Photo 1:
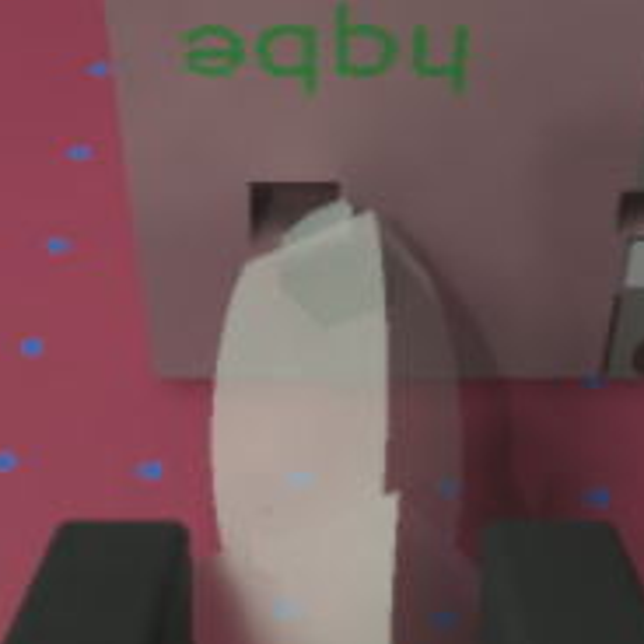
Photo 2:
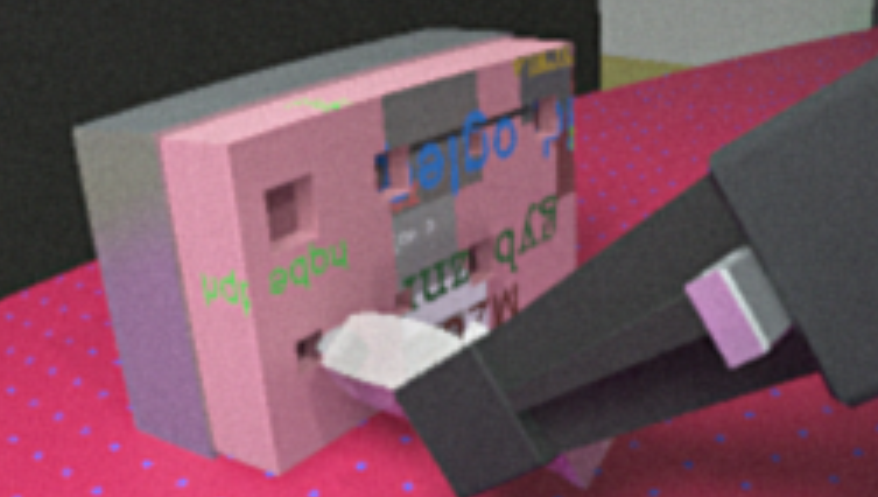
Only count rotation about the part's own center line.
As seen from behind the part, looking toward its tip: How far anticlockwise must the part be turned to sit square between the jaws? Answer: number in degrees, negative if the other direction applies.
-32
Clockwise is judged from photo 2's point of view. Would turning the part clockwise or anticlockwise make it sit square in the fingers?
clockwise
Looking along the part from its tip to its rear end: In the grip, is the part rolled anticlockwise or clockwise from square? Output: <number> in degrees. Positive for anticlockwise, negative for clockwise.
-32
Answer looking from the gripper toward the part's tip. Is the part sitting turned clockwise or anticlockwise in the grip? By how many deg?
anticlockwise, 32°
